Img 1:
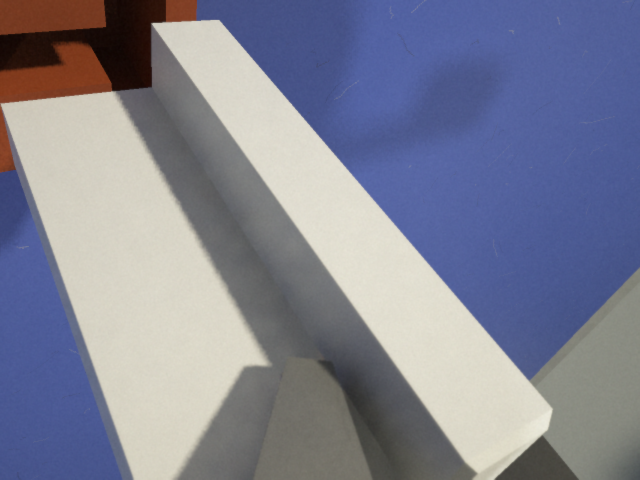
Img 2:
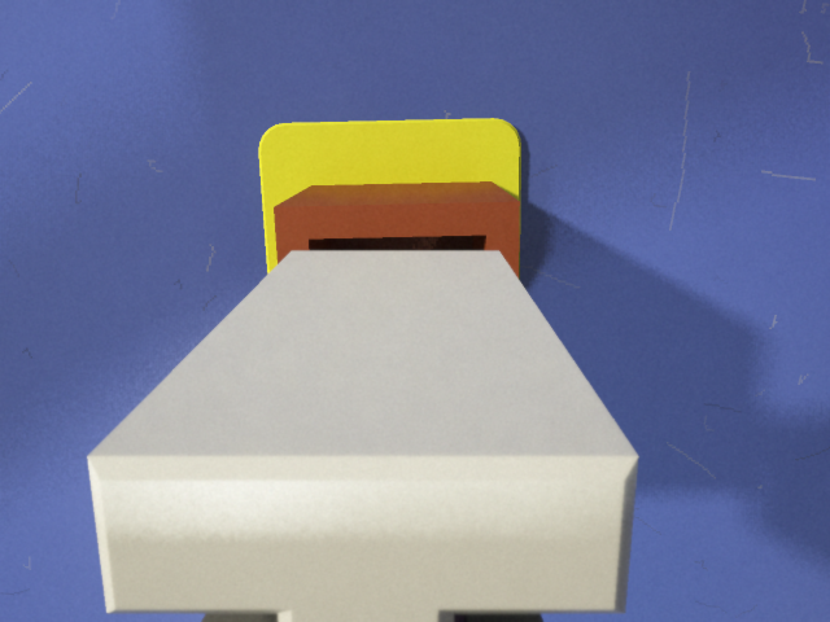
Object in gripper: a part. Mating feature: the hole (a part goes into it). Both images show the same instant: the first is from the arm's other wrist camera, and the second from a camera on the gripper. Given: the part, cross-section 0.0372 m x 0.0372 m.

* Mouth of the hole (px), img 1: (78, 58)
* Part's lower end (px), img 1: (116, 117)
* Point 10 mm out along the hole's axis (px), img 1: (92, 84)
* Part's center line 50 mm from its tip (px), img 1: (226, 318)
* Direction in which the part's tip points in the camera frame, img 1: [-0.50, -0.68, 0.53]
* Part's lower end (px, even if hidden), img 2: (396, 348)
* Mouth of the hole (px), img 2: (399, 322)
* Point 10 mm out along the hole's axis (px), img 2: (398, 335)
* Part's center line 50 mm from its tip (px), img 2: (385, 472)
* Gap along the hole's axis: 22 mm
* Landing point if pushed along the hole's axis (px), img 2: (398, 317)
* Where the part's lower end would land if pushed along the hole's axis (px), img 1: (84, 57)

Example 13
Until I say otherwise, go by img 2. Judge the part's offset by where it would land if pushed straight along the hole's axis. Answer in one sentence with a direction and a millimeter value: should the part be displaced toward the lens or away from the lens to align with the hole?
It should be displaced 1 mm away from the lens.

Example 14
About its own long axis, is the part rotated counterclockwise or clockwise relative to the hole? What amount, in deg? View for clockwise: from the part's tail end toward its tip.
Clockwise, 1°

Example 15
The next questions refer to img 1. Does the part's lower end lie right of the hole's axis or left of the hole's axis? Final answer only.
Right
